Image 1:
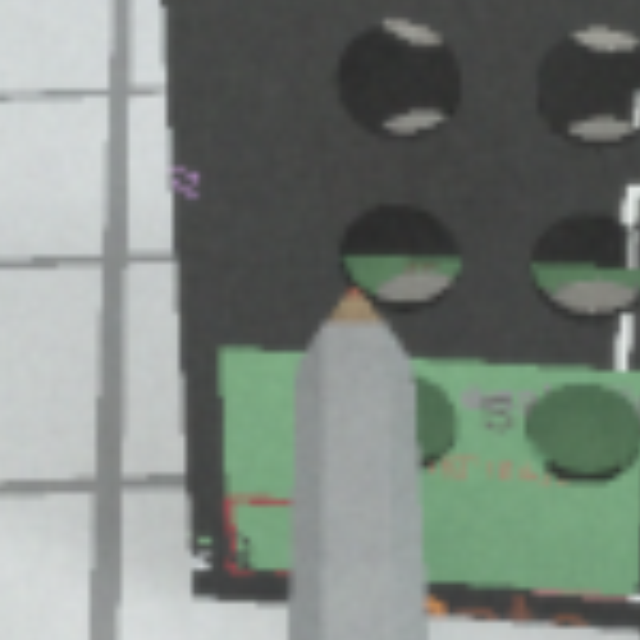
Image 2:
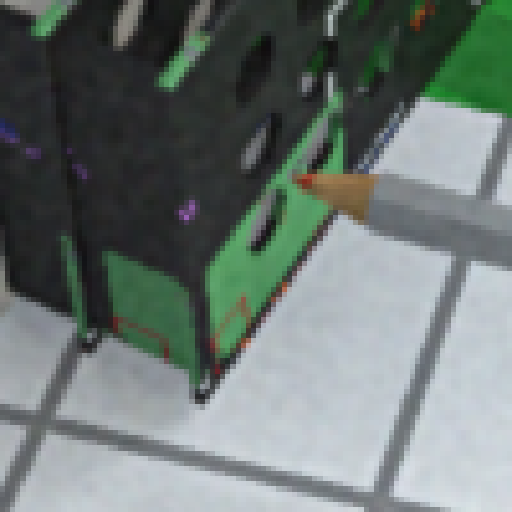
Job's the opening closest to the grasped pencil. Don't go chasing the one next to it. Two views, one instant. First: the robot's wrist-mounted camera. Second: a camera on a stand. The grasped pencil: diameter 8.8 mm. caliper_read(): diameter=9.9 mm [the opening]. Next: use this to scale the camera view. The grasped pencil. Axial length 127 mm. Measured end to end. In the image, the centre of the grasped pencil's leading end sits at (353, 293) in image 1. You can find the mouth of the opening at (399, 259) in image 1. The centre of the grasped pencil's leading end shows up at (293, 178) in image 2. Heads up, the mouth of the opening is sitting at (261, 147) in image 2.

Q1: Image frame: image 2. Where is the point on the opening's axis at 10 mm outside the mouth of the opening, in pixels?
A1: (327, 174)

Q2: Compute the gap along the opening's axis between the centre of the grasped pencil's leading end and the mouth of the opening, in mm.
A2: 6.5 mm

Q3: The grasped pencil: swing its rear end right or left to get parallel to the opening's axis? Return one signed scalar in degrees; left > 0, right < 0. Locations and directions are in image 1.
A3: 8

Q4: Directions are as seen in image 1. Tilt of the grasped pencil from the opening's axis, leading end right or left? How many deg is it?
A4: left, 8°

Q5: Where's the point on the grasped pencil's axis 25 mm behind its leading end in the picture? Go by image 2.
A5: (472, 228)

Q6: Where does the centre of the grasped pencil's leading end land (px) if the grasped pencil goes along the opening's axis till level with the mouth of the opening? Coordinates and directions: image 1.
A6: (364, 256)

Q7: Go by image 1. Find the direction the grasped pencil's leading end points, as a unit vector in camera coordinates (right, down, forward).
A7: [0.04, -0.50, 0.87]

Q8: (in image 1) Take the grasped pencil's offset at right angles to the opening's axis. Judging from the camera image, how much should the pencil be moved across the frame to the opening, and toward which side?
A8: 2.8 mm toward the right

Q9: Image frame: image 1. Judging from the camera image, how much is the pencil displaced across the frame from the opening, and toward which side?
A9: 2.8 mm toward the left

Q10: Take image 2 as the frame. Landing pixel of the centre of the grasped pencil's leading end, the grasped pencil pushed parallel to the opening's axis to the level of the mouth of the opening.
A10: (250, 161)

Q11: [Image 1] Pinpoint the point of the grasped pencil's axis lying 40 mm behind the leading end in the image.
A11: (357, 580)

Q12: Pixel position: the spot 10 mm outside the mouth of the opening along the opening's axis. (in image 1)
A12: (383, 317)

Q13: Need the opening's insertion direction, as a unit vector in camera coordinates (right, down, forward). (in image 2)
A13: [-0.89, -0.31, 0.32]
